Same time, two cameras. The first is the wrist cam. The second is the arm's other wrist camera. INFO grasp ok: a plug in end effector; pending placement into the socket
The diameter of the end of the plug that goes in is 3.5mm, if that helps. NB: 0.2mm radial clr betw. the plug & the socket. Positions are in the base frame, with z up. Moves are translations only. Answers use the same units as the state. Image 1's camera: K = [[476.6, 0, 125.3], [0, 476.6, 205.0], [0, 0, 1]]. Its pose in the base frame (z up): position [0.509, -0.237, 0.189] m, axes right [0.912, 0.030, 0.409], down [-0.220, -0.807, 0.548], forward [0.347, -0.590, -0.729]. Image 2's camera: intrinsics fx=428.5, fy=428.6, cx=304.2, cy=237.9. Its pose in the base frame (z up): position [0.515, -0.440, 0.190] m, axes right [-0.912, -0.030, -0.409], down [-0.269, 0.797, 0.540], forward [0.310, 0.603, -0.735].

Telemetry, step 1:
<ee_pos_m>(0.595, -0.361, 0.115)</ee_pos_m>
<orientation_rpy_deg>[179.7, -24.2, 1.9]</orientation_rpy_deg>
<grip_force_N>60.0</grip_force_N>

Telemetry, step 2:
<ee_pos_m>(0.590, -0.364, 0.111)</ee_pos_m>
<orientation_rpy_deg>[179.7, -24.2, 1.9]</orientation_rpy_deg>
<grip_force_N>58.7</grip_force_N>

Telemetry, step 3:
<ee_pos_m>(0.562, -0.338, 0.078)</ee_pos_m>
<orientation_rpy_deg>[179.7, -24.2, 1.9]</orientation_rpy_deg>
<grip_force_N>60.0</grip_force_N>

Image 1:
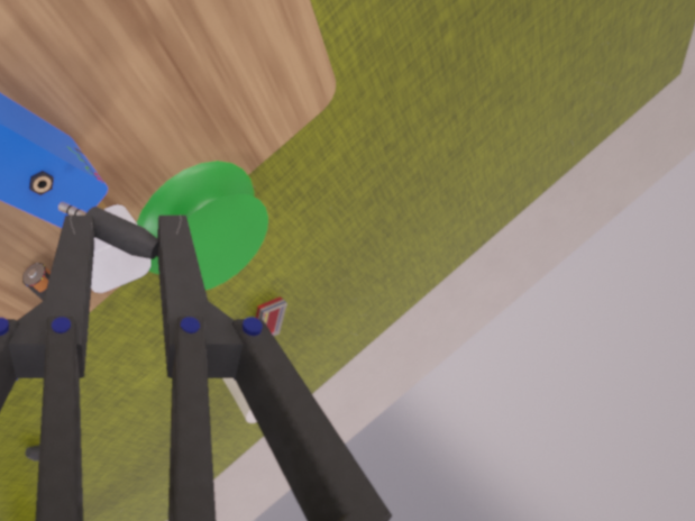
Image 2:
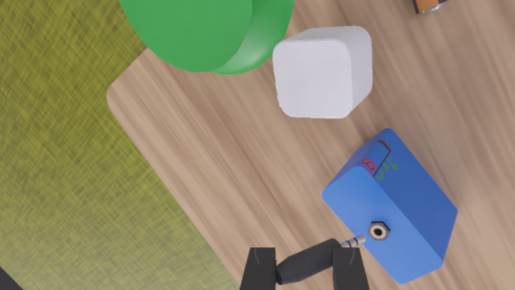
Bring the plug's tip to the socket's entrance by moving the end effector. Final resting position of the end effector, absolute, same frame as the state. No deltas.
(0.559, -0.335, 0.067)
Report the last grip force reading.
60.0 N
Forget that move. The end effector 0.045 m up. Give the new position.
(0.562, -0.338, 0.123)
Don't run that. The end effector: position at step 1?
(0.595, -0.361, 0.115)
